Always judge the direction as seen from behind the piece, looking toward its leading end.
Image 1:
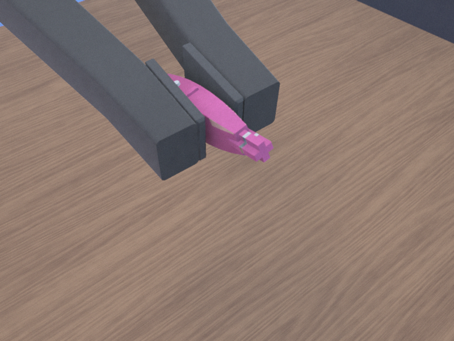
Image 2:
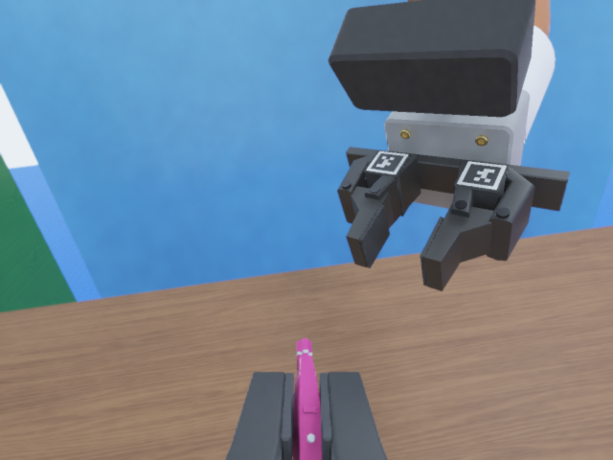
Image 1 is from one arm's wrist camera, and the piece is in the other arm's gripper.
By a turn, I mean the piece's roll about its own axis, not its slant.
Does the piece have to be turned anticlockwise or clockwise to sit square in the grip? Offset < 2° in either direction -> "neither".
Anticlockwise
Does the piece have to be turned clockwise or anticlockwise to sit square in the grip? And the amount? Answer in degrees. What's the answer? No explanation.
Anticlockwise, 10°
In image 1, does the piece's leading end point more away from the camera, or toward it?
Toward
